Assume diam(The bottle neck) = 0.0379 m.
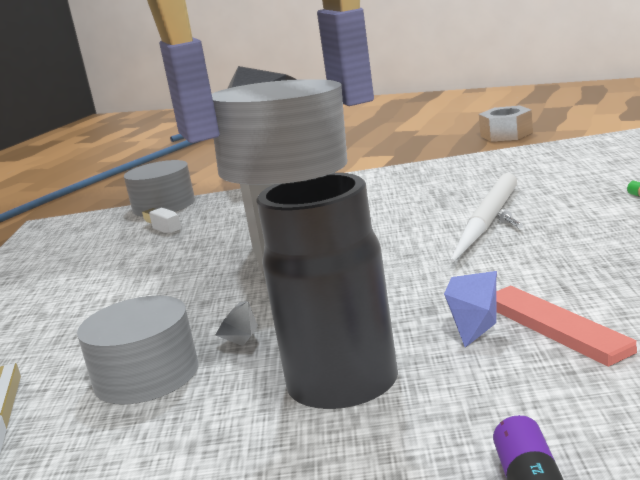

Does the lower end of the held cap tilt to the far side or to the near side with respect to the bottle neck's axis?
near side
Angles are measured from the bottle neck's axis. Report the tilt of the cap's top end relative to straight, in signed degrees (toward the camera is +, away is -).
-2°
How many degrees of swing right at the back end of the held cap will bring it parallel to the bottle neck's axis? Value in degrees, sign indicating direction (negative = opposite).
-4
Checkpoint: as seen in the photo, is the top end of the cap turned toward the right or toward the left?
right
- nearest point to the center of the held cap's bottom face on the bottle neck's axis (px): (305, 158)
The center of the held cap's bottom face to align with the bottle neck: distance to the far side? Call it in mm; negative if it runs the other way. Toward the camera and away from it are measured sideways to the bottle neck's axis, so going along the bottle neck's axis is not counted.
+6
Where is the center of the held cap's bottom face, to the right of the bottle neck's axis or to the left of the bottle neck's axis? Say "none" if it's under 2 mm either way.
left
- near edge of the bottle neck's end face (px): (314, 204)
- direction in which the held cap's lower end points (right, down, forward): [0.09, 0.94, 0.32]
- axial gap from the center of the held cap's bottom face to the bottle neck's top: 11 mm
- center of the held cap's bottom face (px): (282, 167)
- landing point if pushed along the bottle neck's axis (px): (288, 198)
